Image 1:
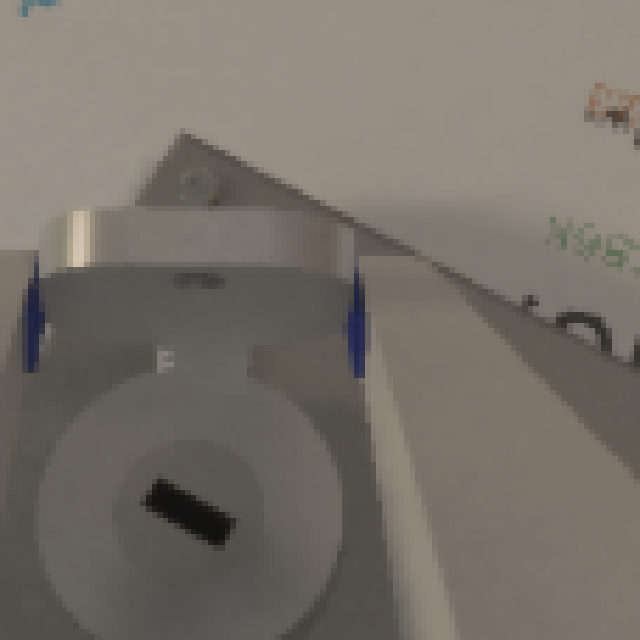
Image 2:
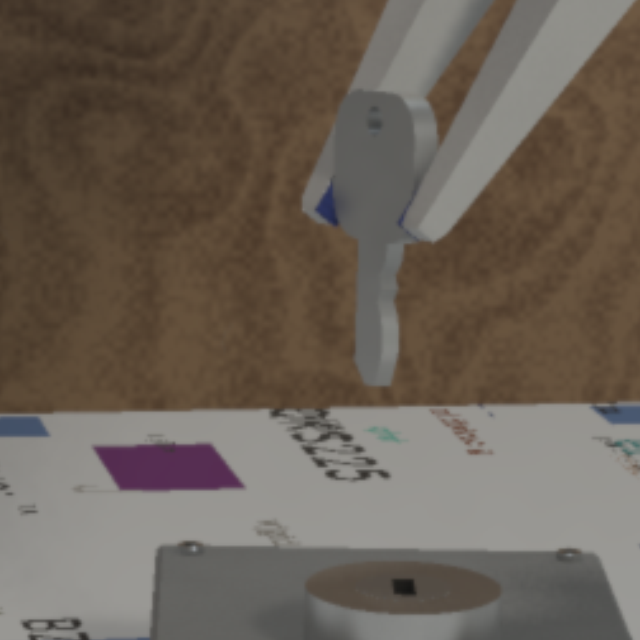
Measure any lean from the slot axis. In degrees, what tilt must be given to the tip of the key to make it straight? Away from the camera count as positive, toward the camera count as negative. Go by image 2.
+5°
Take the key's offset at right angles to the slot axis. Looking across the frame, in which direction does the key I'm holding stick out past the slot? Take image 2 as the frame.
To the left.
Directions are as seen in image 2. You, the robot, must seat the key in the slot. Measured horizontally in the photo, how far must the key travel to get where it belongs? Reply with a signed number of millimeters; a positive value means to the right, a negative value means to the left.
+4.7 mm
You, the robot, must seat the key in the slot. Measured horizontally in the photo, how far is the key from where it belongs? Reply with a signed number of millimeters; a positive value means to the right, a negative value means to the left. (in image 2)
-4.7 mm
